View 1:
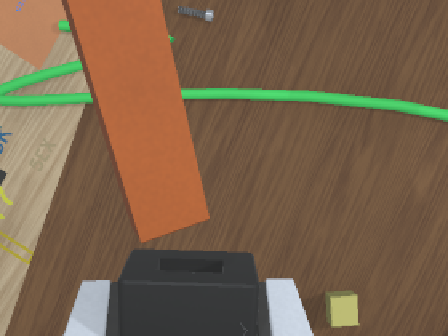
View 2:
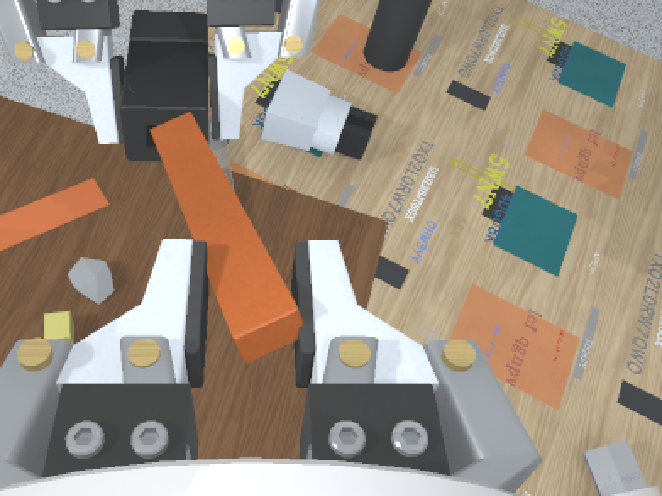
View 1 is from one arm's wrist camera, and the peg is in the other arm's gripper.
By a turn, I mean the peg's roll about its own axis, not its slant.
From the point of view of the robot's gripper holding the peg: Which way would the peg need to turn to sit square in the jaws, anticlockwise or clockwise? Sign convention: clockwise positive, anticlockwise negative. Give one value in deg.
+19

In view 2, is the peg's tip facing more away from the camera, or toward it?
away

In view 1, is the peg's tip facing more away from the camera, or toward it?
away
